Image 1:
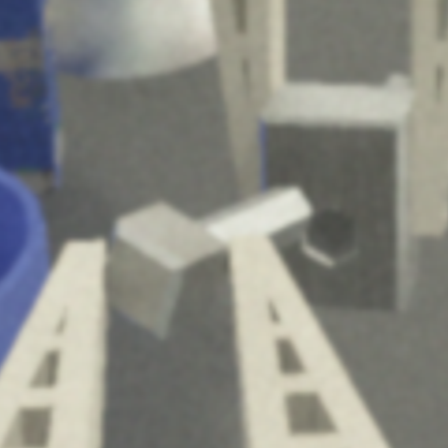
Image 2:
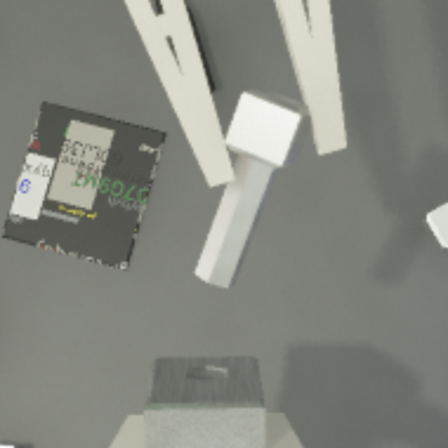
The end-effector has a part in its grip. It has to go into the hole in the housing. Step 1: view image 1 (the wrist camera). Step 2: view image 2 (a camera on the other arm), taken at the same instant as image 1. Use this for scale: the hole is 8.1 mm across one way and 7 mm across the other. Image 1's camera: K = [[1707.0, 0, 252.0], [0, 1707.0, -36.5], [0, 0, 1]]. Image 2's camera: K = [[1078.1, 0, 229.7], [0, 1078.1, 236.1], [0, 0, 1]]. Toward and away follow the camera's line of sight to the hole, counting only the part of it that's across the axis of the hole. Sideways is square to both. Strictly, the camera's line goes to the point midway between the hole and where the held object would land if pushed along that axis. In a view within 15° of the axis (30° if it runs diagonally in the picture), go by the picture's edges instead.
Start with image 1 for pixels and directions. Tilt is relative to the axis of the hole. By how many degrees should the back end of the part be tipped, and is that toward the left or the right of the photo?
20°, toward the right.
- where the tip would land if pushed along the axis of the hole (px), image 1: [316, 162]
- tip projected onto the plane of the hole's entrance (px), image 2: [216, 391]
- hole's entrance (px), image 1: [330, 235]
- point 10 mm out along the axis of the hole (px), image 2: [204, 318]
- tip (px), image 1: [288, 213]
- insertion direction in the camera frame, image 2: [0.01, 0.98, 0.18]
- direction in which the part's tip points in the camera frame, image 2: [-0.34, 0.91, 0.24]
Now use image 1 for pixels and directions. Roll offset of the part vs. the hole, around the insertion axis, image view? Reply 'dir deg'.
cw 19
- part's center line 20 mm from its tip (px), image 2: [256, 167]
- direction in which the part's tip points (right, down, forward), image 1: [0.54, -0.12, 0.83]
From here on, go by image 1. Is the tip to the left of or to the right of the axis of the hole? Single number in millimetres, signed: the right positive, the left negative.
-6.2
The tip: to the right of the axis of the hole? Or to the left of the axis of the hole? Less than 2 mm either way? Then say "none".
left
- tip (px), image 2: [214, 279]
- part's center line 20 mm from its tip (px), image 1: [196, 254]
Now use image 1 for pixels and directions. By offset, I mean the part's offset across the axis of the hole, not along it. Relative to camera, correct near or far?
Far
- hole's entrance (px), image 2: [205, 373]
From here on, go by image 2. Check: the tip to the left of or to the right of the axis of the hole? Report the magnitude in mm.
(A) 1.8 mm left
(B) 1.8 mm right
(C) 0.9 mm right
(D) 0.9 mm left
B
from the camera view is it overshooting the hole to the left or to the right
to the right
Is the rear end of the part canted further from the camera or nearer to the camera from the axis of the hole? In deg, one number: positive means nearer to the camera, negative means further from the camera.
5
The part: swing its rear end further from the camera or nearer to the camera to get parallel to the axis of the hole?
further
